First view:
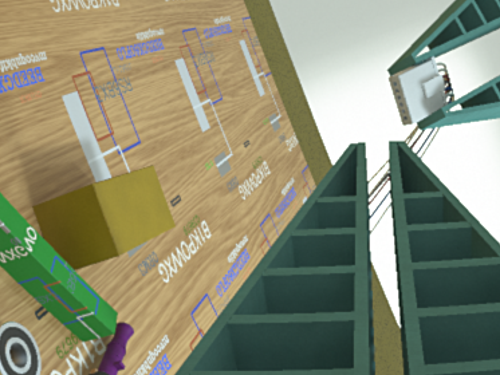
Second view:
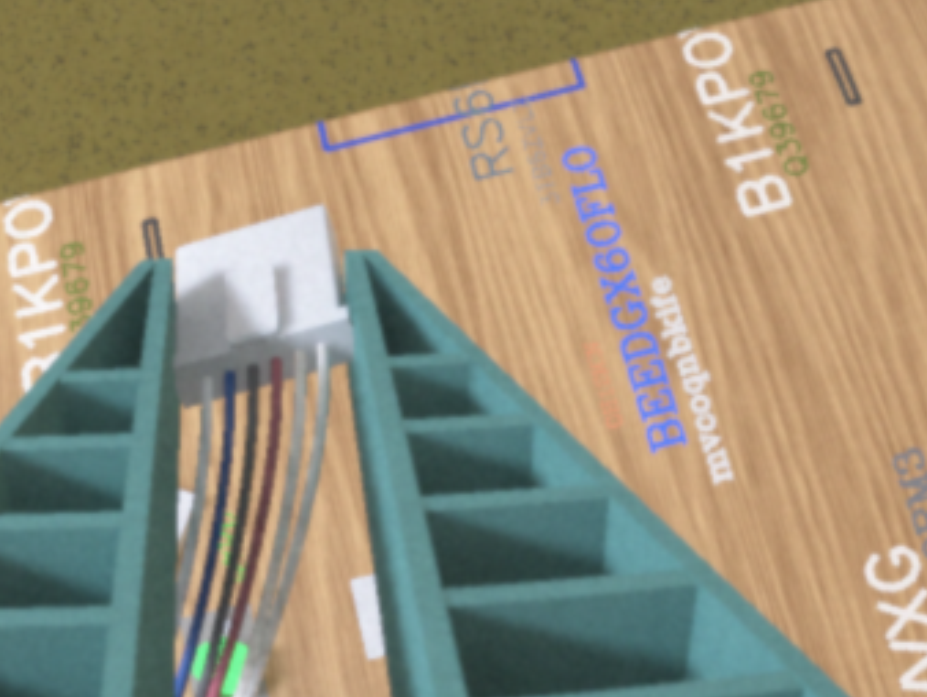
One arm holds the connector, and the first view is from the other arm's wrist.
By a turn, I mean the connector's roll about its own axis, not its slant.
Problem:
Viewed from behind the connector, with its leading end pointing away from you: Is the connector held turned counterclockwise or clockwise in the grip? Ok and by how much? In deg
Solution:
16 deg counterclockwise
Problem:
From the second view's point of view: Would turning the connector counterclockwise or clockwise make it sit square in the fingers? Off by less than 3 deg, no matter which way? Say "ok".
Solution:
Clockwise
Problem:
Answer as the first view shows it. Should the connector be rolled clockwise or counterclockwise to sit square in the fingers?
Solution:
Counterclockwise
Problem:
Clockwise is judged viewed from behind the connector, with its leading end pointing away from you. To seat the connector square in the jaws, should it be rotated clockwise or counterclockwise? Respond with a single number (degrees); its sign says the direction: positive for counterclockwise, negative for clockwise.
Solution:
-16
